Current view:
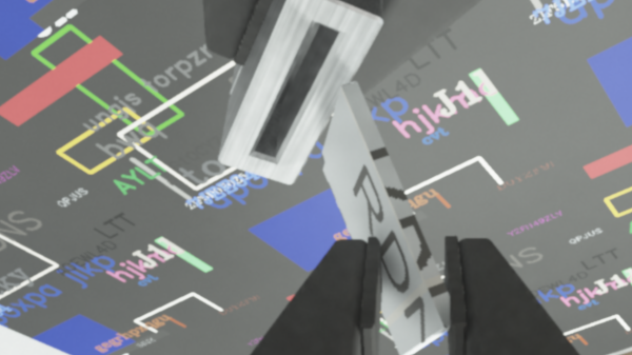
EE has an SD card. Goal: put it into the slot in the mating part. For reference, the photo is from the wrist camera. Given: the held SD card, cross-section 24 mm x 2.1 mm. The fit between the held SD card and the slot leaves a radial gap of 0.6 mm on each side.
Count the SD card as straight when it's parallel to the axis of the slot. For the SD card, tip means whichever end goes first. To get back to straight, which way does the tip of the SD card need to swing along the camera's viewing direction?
Away from the camera

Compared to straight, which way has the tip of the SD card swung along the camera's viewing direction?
Toward the camera

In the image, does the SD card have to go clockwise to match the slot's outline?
Yes.

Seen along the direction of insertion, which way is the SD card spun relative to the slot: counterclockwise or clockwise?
It's spun counterclockwise.

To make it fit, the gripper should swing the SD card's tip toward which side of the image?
Right

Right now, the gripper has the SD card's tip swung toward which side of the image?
Left

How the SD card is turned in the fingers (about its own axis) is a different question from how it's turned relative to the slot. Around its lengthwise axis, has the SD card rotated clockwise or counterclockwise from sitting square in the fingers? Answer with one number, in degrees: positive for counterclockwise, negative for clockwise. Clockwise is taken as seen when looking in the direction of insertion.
-14
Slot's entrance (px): (293, 99)
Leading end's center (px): (335, 124)
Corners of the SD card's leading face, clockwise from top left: (340, 84), (356, 80), (331, 156), (318, 160)
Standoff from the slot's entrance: 4.9 mm
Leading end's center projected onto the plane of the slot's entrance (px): (337, 100)
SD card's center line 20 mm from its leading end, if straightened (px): (329, 239)
